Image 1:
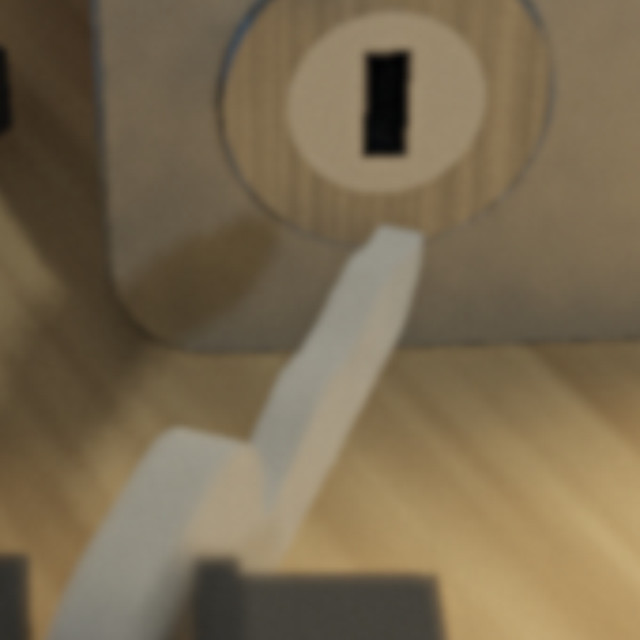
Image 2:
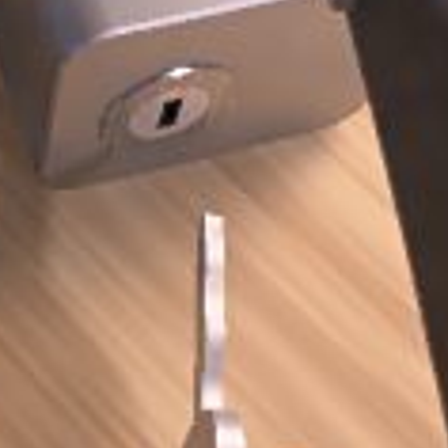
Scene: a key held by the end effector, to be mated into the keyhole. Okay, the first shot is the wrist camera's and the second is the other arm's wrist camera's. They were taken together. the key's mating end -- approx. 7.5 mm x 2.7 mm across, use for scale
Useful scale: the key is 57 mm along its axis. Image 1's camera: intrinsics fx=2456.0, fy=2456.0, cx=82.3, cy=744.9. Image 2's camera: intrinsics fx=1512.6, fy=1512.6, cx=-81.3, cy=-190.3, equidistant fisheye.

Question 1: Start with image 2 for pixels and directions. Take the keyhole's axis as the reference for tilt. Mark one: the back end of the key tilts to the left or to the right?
left
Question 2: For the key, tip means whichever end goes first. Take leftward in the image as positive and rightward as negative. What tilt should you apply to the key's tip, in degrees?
20°
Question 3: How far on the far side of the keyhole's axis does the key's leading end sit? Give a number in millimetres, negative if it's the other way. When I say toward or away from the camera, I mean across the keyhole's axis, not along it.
-1.2
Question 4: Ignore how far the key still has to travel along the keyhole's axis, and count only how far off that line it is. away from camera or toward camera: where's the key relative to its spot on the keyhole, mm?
toward camera, 1.2 mm
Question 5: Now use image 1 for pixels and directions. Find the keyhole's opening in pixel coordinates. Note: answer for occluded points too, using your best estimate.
(386, 104)
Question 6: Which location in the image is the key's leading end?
(400, 245)
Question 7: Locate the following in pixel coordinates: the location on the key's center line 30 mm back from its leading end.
(244, 531)
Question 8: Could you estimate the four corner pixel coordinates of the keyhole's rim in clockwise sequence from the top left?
(364, 50), (412, 48), (408, 156), (360, 158)
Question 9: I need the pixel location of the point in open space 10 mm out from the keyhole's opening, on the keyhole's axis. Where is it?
(398, 177)
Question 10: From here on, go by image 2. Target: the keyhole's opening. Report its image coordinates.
(169, 113)
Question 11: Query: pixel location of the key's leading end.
(211, 218)
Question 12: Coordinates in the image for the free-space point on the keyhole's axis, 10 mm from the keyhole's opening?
(191, 165)
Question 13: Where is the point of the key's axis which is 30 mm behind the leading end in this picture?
(209, 404)
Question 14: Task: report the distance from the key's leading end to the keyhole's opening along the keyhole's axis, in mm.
20.1 mm
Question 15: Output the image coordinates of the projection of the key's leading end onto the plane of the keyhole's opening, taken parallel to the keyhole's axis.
(166, 111)
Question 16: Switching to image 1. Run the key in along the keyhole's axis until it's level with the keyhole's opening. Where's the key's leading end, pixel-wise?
(375, 92)
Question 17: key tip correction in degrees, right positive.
-21
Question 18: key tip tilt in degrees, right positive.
21
